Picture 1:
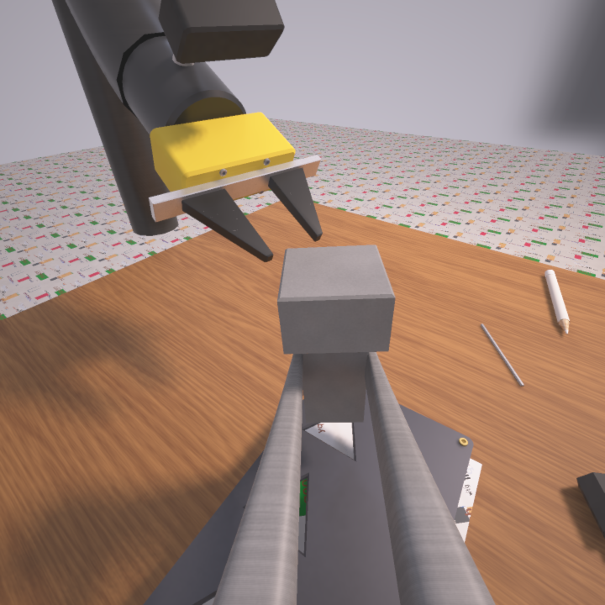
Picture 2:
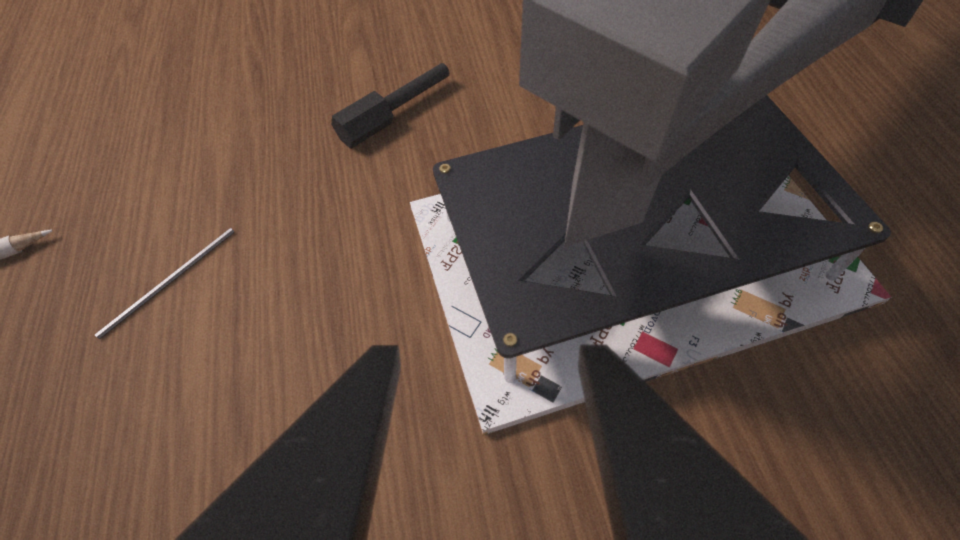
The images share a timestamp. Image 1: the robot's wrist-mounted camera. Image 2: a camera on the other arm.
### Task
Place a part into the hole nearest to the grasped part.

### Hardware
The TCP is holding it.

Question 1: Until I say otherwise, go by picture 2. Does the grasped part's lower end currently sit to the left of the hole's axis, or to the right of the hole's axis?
Right
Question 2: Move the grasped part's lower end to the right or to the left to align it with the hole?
Left
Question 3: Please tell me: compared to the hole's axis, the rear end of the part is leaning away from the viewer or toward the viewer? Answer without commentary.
Toward
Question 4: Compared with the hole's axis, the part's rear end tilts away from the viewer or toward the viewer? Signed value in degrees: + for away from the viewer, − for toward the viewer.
-3
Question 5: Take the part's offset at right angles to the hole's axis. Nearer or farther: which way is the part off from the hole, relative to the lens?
Farther
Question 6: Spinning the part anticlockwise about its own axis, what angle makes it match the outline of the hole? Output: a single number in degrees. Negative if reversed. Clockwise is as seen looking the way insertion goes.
-32
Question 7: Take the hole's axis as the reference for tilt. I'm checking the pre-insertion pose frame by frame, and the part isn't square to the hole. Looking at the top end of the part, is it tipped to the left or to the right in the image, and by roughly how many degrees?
To the right, about 2°
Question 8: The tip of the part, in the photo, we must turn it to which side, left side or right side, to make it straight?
right
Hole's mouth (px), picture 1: (335, 429)
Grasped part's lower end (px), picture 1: (333, 408)
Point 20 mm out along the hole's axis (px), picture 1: (337, 410)
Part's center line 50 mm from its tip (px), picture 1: (333, 340)
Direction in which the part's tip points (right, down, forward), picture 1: [0.06, 0.82, 0.58]
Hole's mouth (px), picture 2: (570, 265)
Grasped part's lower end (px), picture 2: (593, 215)
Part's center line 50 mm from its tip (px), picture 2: (620, 111)
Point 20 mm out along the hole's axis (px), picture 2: (575, 235)
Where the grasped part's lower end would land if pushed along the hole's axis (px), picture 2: (583, 260)
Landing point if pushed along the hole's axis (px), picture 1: (331, 437)
